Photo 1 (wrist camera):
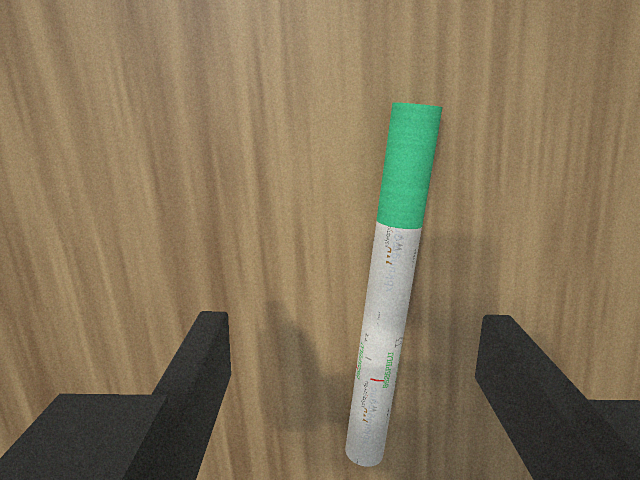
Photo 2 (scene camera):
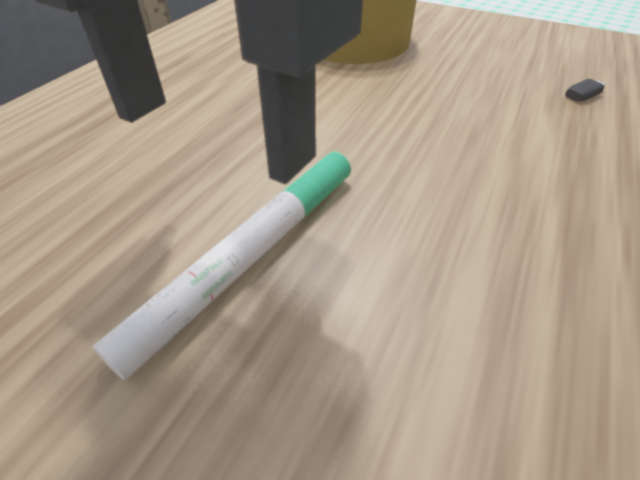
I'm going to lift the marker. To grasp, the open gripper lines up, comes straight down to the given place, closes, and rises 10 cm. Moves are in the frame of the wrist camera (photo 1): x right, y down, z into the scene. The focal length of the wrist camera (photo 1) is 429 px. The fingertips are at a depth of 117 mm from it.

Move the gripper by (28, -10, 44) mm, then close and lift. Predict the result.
It's held firmly, and lifts cleanly.

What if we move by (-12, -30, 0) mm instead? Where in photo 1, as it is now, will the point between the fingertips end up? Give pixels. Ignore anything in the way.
(310, 233)

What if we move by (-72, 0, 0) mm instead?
(89, 344)

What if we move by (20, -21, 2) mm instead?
(423, 266)

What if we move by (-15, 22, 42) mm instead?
(304, 376)

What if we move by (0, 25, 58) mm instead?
(342, 372)

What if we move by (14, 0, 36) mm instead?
(385, 320)

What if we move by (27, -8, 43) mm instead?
(417, 295)
